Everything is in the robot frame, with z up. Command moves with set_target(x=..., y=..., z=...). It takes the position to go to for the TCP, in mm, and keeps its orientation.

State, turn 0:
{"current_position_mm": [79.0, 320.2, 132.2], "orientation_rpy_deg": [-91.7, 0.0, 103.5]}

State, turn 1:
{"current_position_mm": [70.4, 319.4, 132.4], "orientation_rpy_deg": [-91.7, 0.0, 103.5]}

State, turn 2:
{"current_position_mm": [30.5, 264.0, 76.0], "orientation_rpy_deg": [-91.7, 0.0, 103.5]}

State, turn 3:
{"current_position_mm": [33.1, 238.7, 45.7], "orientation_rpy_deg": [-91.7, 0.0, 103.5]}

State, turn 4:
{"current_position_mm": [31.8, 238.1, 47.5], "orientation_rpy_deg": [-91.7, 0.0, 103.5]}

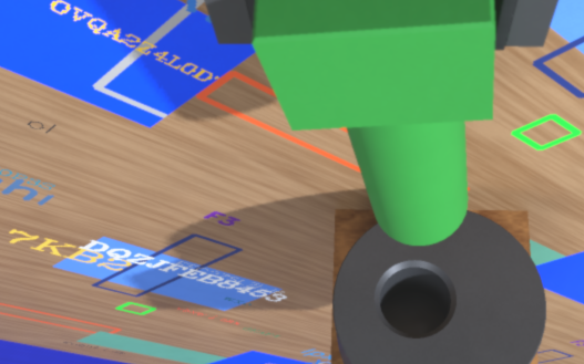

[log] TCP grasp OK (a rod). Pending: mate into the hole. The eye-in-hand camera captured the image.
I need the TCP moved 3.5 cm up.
set_target(x=31.8, y=238.1, z=82.5)
